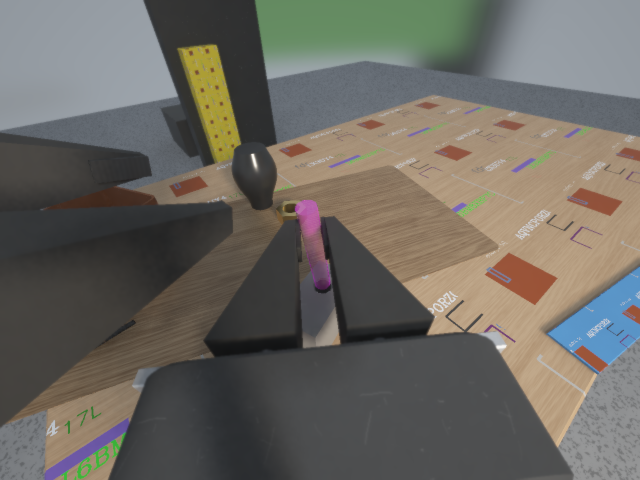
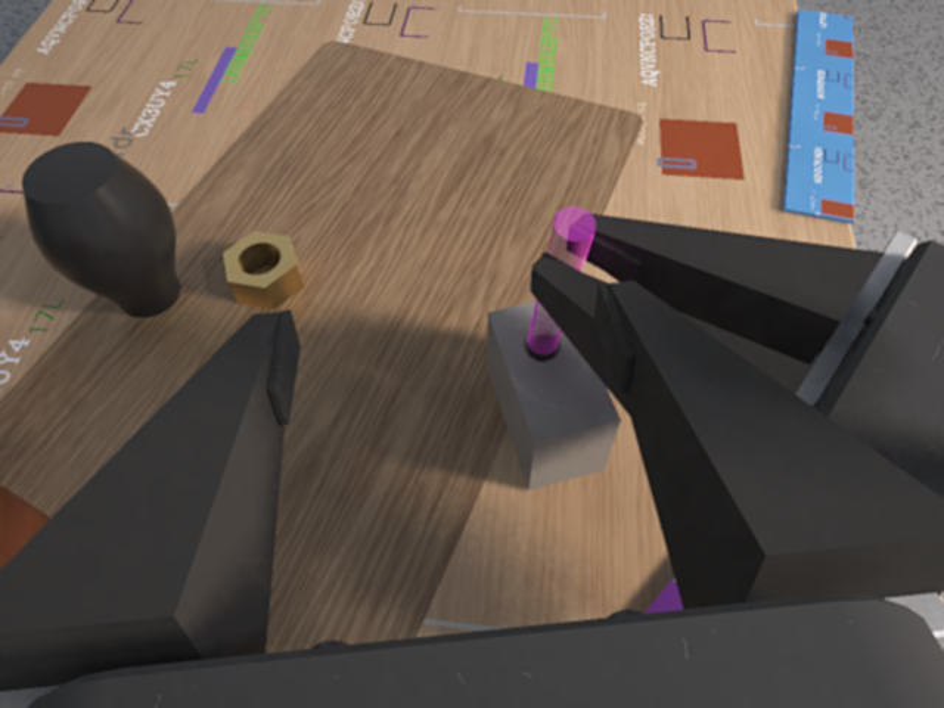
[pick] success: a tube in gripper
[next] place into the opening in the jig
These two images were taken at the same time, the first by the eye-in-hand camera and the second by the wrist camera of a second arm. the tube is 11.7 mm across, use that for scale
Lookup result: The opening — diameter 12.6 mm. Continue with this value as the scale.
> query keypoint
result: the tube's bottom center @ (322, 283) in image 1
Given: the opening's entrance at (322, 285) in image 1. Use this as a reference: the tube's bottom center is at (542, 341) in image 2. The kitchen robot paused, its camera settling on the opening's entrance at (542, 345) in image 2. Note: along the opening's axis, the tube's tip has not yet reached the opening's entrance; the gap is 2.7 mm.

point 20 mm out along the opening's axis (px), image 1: (321, 267)
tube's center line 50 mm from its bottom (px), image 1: (313, 239)
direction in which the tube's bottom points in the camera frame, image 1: [0.12, 0.64, 0.76]
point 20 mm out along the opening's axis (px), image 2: (545, 314)
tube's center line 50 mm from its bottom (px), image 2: (561, 272)
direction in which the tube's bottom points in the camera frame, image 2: [-0.02, 0.41, 0.91]
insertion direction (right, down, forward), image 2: [0.02, 0.55, 0.84]
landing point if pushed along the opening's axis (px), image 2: (542, 345)
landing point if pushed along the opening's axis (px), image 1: (322, 285)
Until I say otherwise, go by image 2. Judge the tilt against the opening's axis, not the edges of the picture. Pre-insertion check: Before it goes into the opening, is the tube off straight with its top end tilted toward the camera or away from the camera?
Its top end is tilted 8° toward the camera.
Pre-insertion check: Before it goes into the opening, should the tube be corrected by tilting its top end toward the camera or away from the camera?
Its top end should be tilted 8° away from the camera.
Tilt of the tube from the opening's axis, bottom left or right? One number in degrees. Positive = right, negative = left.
-4
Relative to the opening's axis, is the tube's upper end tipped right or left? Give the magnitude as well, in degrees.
right, 4°
